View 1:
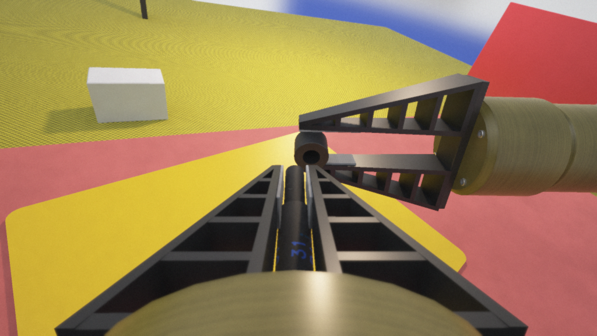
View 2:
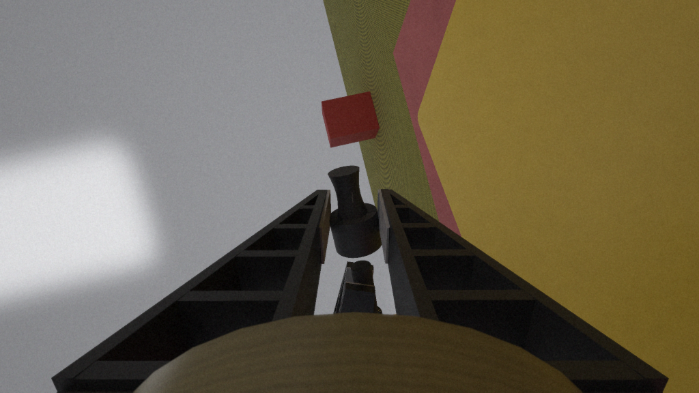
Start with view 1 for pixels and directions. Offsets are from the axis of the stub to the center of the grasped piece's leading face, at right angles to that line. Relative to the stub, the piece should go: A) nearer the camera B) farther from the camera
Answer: A
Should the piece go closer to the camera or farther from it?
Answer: Closer
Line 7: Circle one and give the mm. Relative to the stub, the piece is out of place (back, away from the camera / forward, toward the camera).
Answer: Back, away from the camera, 2 mm
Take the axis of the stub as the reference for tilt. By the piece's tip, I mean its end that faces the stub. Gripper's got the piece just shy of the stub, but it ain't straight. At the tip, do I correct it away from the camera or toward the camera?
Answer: Toward
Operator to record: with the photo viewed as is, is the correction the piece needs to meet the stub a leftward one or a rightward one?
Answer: Leftward
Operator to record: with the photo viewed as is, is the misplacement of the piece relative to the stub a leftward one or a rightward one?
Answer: Rightward
